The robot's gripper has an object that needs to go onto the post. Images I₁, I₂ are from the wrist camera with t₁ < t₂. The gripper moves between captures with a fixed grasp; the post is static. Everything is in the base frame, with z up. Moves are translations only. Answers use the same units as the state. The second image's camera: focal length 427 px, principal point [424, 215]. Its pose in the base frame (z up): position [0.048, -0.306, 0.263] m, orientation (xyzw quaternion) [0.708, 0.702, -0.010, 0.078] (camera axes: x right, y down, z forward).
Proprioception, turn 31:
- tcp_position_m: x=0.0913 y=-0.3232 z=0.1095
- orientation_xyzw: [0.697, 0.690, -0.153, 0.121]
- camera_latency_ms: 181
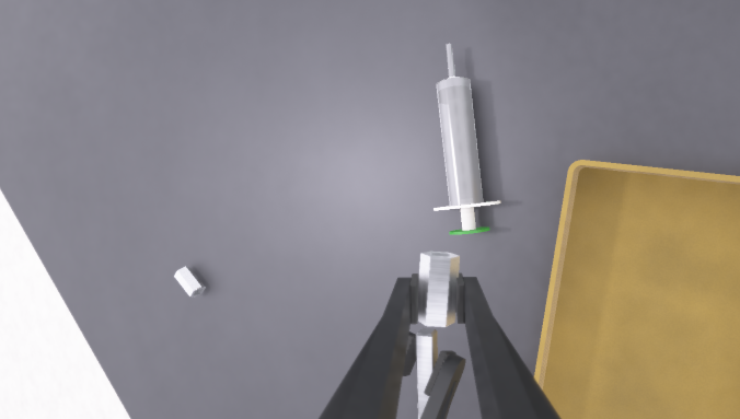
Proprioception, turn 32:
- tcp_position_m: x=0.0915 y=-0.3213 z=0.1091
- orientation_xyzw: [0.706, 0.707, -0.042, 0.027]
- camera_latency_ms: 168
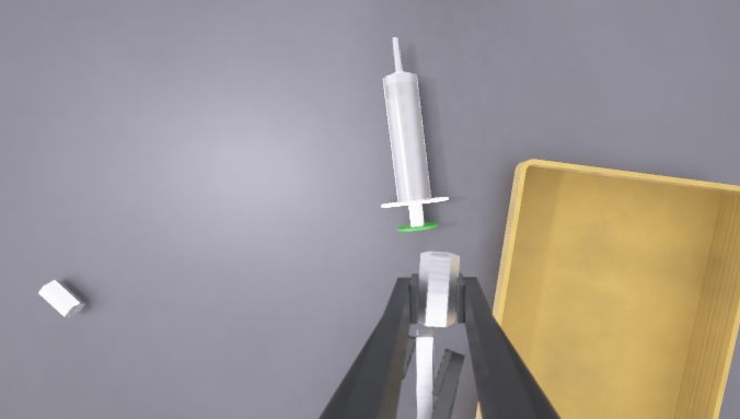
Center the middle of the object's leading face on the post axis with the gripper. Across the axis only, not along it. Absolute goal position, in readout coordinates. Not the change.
x=0.0915 y=-0.3254 z=0.1078
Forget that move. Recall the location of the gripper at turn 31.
x=0.0913 y=-0.3232 z=0.1095
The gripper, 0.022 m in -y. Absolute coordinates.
x=0.0915 y=-0.3433 z=0.1091
